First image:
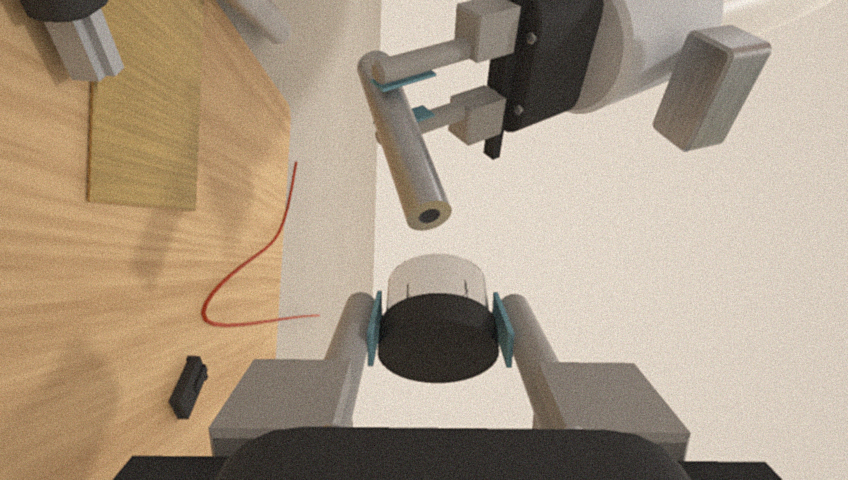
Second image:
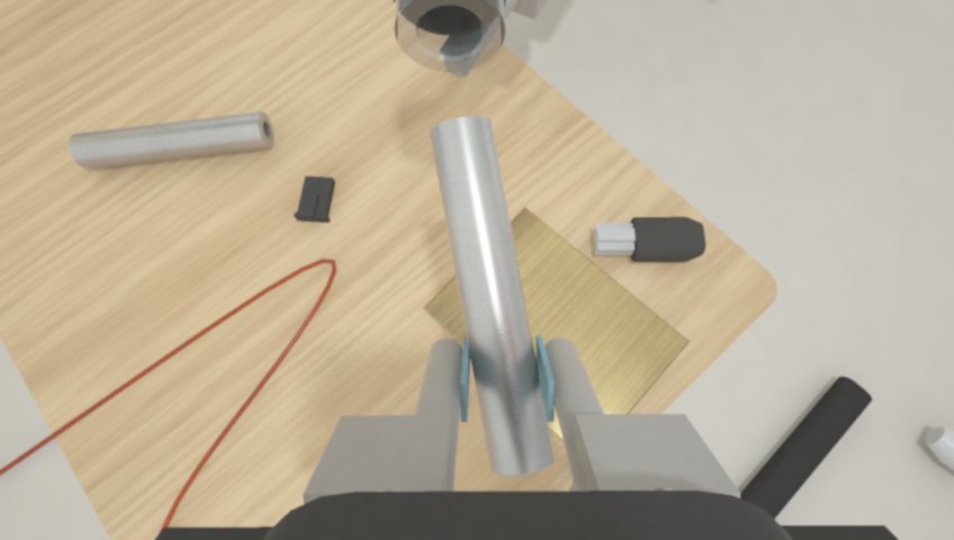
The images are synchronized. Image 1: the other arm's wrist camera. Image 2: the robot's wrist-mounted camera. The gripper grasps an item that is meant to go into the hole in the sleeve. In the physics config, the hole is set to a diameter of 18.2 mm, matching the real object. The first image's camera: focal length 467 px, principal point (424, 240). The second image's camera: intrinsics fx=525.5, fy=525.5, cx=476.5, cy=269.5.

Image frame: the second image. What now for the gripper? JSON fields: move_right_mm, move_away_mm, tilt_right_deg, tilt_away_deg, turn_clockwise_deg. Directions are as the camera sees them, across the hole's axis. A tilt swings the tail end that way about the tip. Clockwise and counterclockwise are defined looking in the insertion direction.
{"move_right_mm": -2.3, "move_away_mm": -2.2, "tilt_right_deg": -9, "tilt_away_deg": -16, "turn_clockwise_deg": 0}
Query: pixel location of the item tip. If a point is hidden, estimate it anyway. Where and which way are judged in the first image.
(429, 216)
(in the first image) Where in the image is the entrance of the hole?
(436, 285)
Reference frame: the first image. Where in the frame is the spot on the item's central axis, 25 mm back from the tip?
(410, 164)
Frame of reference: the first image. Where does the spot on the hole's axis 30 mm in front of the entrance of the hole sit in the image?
(435, 217)
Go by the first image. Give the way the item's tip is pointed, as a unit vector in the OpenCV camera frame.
[0.27, 0.80, -0.54]
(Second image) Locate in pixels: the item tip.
(460, 128)
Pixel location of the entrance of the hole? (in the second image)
(450, 35)
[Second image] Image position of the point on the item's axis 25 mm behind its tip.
(478, 223)
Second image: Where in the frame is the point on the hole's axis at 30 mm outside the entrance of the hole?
(451, 129)
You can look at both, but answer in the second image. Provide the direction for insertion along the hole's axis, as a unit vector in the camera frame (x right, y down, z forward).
[-0.03, -0.94, 0.33]
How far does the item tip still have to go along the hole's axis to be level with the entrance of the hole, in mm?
28 mm
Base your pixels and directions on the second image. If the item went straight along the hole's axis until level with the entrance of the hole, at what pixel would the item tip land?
(458, 41)
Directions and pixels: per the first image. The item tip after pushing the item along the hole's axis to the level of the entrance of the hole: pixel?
(429, 280)
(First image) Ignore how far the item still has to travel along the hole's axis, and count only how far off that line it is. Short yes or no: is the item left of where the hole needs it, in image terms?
Yes
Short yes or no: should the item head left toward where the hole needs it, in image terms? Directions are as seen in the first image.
No
